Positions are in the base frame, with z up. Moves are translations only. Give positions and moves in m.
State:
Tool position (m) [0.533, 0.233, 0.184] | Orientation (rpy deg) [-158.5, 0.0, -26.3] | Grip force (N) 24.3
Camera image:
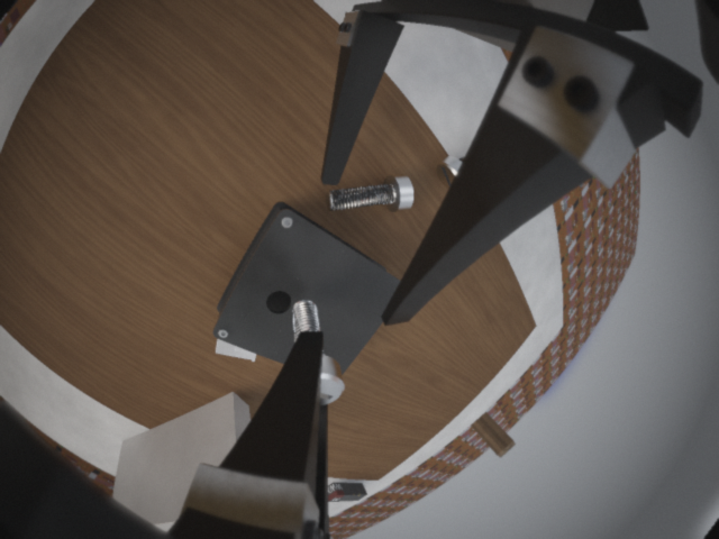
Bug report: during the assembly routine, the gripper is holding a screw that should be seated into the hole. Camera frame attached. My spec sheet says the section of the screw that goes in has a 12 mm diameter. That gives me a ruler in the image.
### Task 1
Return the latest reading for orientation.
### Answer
[-158.5, 0.0, -26.3]
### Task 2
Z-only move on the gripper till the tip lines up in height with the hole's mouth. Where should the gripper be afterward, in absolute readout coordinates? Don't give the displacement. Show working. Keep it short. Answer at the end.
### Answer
Now at [0.533, 0.233, 0.184]
Move by [0.000, 0.000, -0.011]
x: 0.533 + 0.000 = 0.533
y: 0.233 + 0.000 = 0.233
z: 0.184 - 0.011 = 0.173
So: [0.533, 0.233, 0.173]
